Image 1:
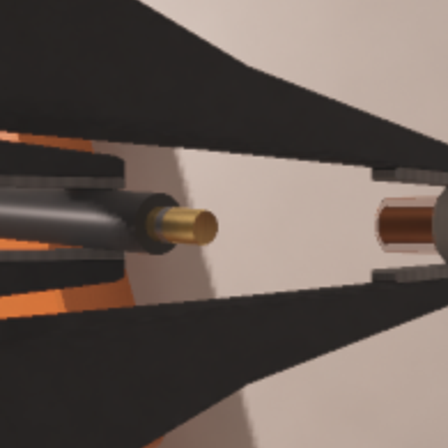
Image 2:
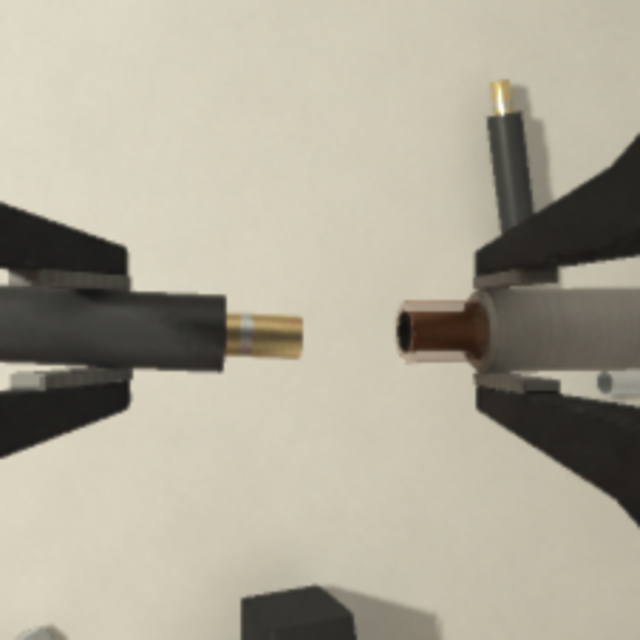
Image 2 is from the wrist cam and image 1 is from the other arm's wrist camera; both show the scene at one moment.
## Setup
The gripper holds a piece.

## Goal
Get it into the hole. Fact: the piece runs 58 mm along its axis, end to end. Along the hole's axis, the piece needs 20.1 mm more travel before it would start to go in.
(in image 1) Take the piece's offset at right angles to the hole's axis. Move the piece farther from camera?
Yes
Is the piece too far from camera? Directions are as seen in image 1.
No
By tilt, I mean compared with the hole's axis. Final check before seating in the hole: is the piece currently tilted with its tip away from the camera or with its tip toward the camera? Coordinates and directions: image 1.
It is tilted with its tip 4.7° toward the camera.
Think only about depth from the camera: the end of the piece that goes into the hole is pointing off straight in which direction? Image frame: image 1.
Toward the camera
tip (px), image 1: (205, 227)
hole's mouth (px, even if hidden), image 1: (386, 225)
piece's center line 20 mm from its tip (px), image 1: (112, 220)
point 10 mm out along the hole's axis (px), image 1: (334, 225)
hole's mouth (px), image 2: (404, 331)
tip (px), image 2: (300, 337)
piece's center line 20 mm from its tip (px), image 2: (138, 330)
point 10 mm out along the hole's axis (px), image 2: (336, 332)
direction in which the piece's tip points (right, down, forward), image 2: [1.00, 0.05, -0.02]
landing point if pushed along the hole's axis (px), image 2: (458, 335)
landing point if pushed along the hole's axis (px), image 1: (320, 227)
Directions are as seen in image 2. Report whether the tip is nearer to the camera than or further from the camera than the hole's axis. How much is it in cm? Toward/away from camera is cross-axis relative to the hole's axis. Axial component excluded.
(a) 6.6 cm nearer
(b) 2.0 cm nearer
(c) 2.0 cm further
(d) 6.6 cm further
b
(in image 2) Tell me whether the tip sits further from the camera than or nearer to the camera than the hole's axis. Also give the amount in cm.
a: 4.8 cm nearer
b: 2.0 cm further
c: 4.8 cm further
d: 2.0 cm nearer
d
